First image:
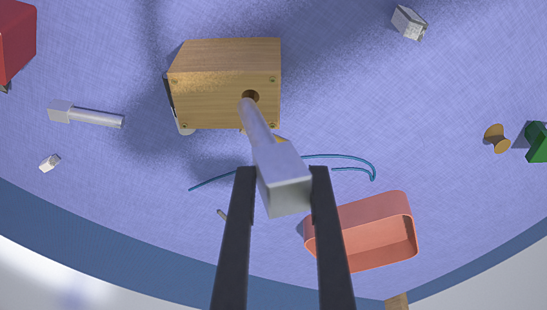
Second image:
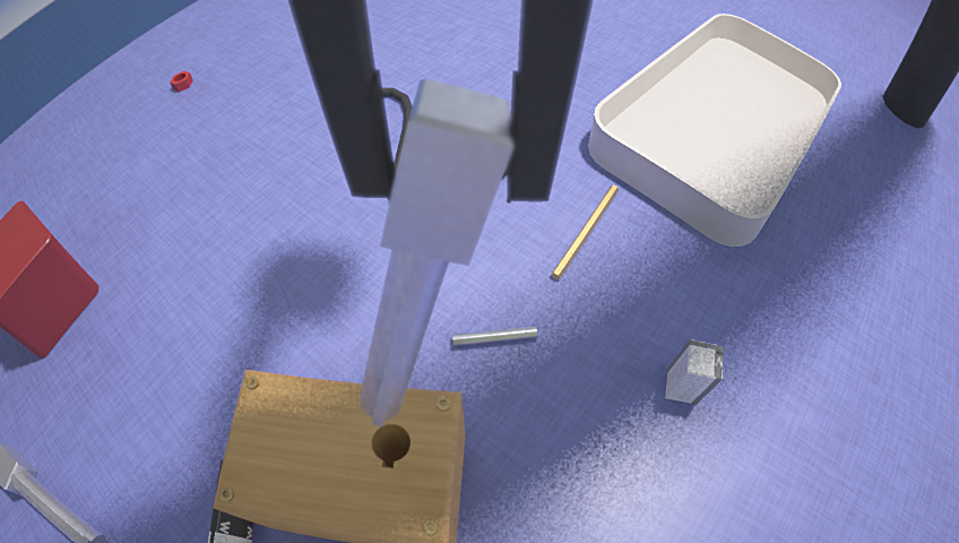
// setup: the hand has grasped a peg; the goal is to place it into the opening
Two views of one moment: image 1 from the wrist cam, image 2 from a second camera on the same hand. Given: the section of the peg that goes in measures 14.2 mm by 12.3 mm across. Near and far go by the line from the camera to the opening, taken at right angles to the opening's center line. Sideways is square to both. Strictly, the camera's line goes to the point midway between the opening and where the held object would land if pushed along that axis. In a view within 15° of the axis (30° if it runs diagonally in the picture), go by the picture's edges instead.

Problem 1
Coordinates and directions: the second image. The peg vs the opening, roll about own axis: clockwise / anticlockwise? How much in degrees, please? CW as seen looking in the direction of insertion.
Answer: Anticlockwise, 2°

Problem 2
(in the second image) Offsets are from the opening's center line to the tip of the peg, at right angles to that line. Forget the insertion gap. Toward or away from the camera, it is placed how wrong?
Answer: Too far away from the camera

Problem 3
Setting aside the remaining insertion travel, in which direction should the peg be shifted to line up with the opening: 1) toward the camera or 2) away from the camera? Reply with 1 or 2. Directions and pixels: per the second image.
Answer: 1

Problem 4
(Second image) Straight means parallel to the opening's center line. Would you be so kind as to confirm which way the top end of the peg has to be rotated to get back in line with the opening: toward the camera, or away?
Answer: Toward

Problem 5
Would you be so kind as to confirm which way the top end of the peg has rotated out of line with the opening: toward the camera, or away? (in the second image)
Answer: Away

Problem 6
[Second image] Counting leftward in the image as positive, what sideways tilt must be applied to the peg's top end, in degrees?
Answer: 21°

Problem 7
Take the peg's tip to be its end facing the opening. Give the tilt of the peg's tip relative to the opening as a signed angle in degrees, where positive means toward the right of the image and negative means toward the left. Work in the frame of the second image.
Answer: -21°
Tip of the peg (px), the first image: (246, 106)
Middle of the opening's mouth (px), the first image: (250, 96)
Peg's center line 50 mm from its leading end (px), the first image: (264, 144)
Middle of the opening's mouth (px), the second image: (390, 442)
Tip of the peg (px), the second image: (380, 401)
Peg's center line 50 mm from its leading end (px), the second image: (412, 282)
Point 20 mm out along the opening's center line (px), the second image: (380, 424)
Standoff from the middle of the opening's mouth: 20.3 mm
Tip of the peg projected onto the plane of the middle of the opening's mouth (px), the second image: (390, 422)
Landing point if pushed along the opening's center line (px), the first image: (248, 88)

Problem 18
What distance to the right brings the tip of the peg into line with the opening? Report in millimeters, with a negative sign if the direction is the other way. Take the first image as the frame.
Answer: 1.9

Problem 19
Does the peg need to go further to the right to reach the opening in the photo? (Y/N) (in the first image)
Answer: Y
